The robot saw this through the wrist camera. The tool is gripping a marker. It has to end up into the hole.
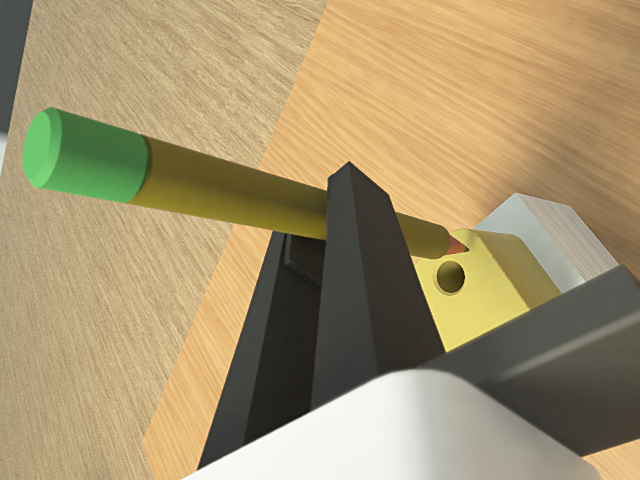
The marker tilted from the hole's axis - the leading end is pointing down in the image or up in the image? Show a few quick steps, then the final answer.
Leading end at [468, 250]
50 mm back along its center line: [396, 232]
If it were straight, that would be at [379, 244]
The difference has a component of 11.5 px up in the image
At about 3.41 px/mm, that's 11.5 / 3.41 = 3.4 mm
Its tail end leans asin(3.4 / 50) = 4° that way, so its leading end points down in the image
So: Down
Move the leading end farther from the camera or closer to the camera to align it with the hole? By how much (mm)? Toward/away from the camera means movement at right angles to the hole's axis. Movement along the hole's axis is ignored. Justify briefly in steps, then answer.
Leading end at [468, 250], hole at [448, 276]
Gap along the axis ≈ 1.3 mm
Pushed straight in, it lands at [470, 250]
Its miss has a component of 20.8 px closer to the camera
Scale that way ≈ 2.38 px/mm
Offset = 20.8 / 2.38 = 8.7 mm
So: Farther, 8.7 mm
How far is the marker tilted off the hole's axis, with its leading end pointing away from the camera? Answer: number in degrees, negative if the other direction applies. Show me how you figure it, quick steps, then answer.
If it were straight, the marker would be seen about 30° from end-on
It's seen about 24° from end-on
Its tail end leans 30 - 24 = 6° closer to the camera, so its leading end points farther from the camera
So: 6
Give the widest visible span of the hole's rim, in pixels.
32 px
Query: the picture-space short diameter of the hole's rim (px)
28 px
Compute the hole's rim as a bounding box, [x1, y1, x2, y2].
[435, 260, 463, 292]
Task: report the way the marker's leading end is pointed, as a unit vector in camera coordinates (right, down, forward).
[0.64, 0.12, 0.76]
